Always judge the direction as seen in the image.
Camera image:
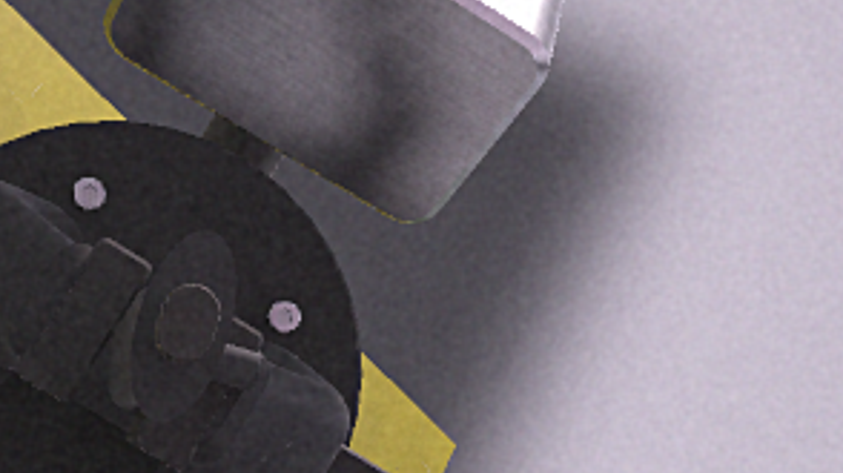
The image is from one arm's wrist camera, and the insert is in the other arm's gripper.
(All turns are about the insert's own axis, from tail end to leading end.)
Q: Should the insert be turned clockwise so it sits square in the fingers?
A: yes

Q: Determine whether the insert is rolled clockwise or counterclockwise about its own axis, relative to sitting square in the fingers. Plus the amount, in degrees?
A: counterclockwise, 15°
